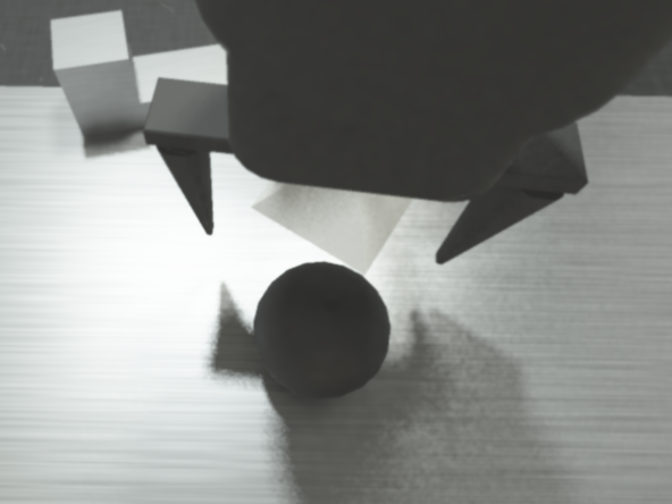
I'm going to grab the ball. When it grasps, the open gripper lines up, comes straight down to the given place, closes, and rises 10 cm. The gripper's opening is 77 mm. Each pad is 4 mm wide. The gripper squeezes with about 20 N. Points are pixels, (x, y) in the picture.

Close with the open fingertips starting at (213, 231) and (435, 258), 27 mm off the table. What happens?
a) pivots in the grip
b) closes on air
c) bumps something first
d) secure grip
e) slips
b
